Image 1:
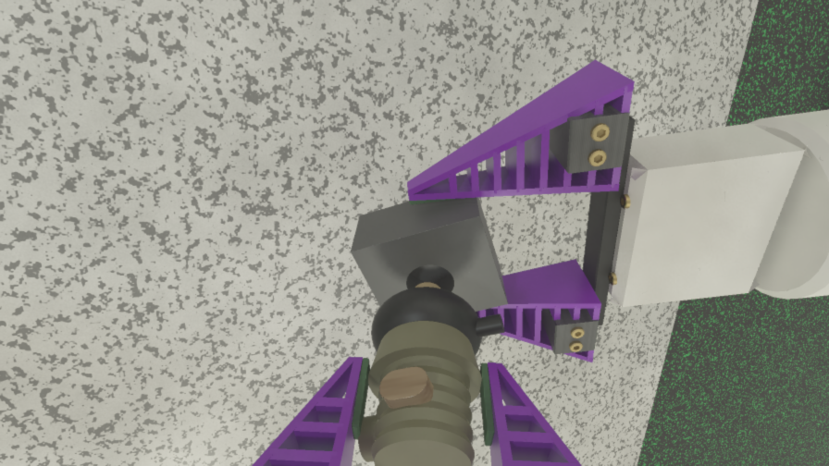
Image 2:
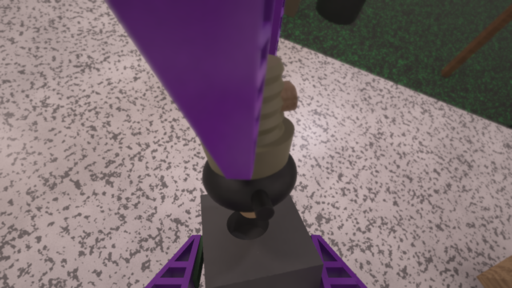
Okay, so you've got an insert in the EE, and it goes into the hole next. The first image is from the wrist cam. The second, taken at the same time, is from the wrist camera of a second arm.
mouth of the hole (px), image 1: [430, 283]
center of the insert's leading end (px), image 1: [427, 292]
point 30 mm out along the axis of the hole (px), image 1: [430, 349]
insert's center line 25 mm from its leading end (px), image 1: [425, 352]
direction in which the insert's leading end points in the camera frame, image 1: [0.05, -0.60, 0.80]
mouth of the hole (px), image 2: [247, 222]
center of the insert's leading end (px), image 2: [252, 208]
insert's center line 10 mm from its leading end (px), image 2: [251, 189]
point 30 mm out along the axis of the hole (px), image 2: [245, 162]
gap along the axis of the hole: 7 mm
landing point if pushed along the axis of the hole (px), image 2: [252, 221]
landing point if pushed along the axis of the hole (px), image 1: [427, 279]
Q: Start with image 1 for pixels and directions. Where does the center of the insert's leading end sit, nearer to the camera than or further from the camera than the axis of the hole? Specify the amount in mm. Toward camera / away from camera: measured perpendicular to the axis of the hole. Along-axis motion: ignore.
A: 2 mm nearer
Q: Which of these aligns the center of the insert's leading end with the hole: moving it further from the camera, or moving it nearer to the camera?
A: further
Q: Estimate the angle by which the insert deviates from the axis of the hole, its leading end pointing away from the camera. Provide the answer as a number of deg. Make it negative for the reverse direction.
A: -2
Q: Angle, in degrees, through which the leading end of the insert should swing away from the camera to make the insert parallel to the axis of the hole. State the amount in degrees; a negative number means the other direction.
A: 2
